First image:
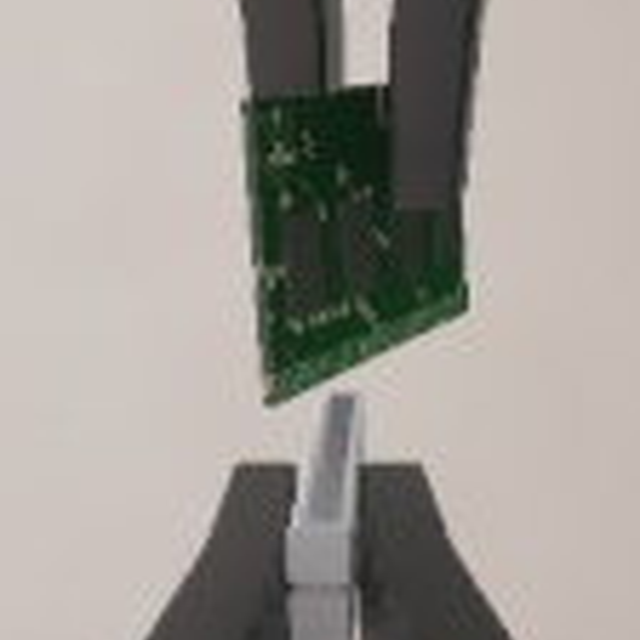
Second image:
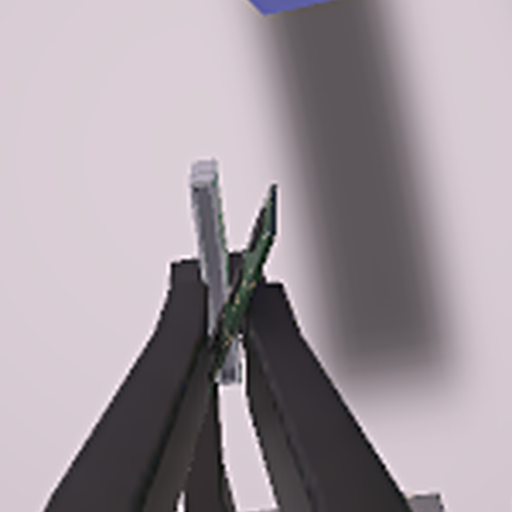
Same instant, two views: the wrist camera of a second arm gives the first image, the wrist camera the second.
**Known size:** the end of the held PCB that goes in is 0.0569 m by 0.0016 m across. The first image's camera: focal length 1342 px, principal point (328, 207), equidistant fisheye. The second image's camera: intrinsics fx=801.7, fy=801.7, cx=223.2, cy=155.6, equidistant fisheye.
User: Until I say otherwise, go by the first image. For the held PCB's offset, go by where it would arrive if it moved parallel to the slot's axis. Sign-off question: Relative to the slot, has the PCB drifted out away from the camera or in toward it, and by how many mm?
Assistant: Out away from the camera, 6.2 mm
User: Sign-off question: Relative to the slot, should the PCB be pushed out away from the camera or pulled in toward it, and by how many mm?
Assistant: In toward the camera, 6.2 mm
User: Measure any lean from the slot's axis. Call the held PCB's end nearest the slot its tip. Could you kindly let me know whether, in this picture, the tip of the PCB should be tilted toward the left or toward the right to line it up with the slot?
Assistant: The tip should be tilted toward the left.
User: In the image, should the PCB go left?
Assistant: Yes
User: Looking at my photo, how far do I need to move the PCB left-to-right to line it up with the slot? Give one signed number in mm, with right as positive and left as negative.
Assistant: -6.1 mm
